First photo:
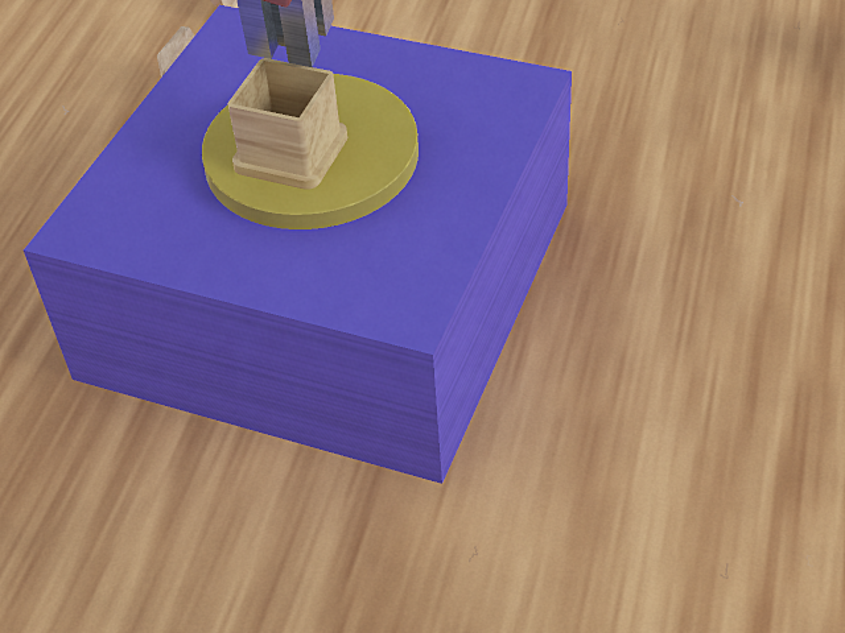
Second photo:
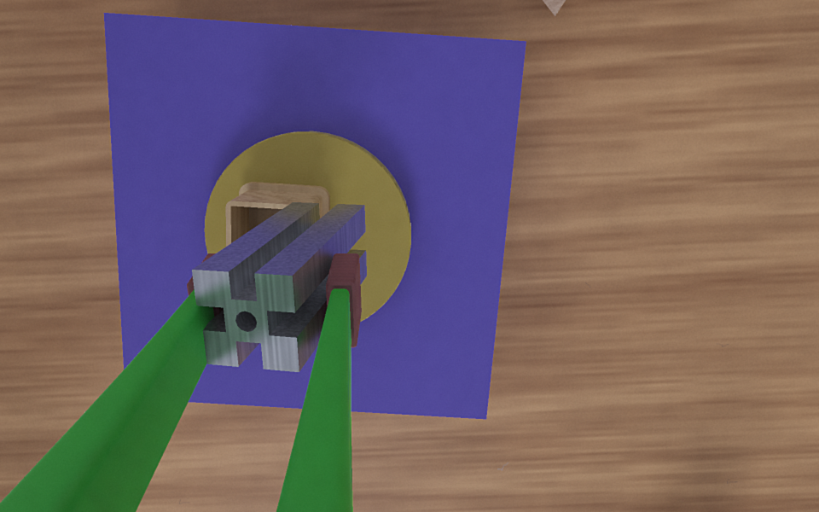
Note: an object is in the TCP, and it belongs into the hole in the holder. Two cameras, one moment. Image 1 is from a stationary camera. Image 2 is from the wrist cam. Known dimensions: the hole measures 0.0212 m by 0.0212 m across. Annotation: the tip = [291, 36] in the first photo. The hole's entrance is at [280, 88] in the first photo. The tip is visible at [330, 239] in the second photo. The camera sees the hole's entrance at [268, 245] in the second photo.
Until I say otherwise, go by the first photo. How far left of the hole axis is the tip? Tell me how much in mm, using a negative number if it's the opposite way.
-5.4
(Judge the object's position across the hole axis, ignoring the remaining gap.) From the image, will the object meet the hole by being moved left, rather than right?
Yes
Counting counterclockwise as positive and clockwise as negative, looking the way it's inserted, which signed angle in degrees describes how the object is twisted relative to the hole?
4°
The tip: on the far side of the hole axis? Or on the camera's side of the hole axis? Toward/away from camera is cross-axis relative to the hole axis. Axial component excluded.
far side
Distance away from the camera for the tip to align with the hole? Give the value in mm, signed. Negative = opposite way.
-17.4
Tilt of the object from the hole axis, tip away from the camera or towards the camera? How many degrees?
away, 11 deg
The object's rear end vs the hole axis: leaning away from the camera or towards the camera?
towards
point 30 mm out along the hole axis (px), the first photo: [266, 1]
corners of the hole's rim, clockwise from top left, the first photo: [263, 60], [328, 73], [299, 117], [232, 103]
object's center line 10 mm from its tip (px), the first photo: [287, 12]
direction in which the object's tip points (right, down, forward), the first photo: [0.03, 0.51, 0.86]
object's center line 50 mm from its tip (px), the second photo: [254, 313]
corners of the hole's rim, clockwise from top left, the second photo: [230, 205], [307, 210], [305, 283], [231, 279]
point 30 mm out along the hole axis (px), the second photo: [240, 275]
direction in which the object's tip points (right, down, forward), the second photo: [0.18, -0.32, 0.93]
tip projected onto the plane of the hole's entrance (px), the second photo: [332, 235]
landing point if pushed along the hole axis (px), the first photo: [293, 50]
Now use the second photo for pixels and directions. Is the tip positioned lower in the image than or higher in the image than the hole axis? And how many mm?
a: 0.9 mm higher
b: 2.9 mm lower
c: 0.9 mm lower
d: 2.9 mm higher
d
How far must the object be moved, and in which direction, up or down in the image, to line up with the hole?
2.9 mm down
